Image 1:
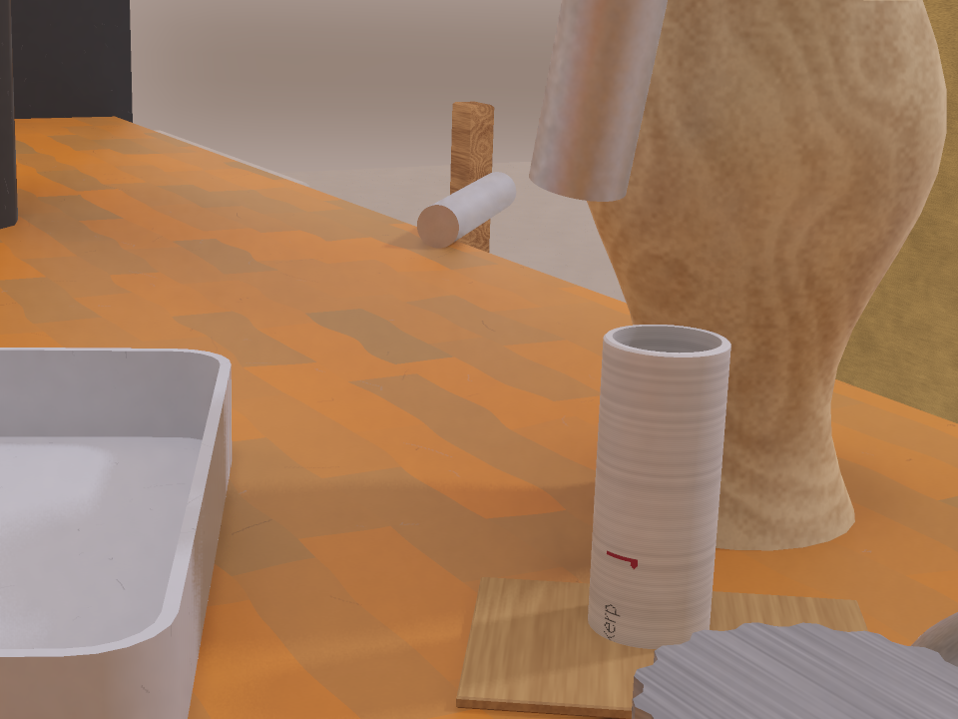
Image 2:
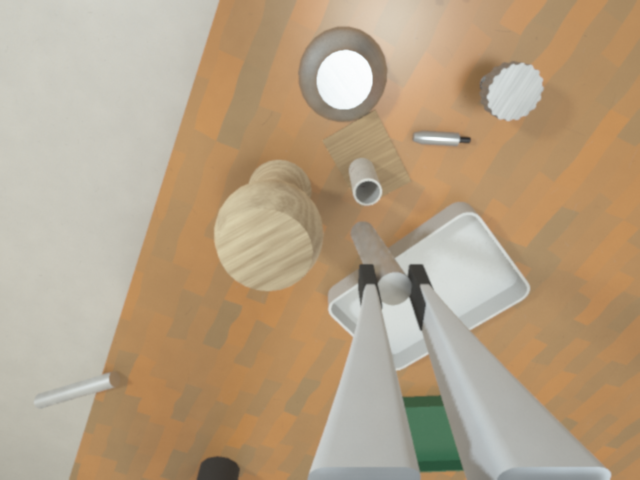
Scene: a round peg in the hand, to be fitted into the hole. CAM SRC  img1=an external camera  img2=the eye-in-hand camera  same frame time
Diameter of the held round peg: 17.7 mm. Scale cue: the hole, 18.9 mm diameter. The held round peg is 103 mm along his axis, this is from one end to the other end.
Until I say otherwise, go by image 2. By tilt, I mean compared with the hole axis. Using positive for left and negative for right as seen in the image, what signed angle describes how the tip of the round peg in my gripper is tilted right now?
6°
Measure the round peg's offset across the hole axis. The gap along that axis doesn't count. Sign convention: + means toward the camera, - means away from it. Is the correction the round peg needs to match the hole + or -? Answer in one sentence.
The correction is +.
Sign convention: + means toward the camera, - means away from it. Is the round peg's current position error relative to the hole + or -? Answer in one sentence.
The error is -.
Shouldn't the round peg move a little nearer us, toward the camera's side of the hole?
Yes
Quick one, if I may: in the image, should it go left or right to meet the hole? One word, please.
right
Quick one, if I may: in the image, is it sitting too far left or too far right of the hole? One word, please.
left
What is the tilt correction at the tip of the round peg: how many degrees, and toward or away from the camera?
10° toward the camera
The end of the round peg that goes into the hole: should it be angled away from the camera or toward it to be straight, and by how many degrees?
Toward the camera, 10°
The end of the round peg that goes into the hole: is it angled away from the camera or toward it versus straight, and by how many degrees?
Away from the camera, 10°
